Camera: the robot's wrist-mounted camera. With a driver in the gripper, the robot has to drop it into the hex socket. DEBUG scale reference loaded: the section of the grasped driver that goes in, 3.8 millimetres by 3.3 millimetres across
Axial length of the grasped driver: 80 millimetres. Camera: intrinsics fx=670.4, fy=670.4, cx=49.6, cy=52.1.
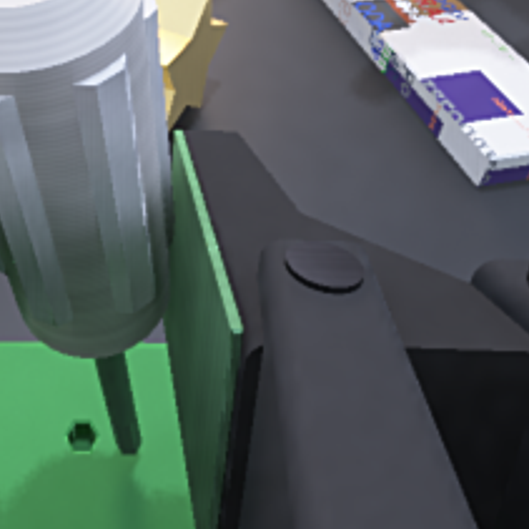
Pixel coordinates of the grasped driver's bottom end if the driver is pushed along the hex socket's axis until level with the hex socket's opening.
[128, 450]
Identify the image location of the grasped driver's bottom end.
[128, 443]
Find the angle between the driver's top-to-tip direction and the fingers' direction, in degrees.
72°
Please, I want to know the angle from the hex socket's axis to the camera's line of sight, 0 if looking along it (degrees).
22°
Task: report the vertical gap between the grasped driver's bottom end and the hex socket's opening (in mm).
2.5 mm
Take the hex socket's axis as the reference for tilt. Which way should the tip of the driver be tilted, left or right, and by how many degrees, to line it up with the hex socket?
Left, 5 degrees
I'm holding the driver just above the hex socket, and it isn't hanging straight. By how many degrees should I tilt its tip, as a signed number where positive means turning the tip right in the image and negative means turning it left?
-5°
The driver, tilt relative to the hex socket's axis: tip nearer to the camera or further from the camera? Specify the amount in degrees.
0°
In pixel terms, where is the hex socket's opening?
[82, 436]
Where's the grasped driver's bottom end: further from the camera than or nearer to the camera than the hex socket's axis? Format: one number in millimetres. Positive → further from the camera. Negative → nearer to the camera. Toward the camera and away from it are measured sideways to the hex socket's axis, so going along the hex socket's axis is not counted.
-2.1
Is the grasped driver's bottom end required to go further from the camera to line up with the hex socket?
Yes
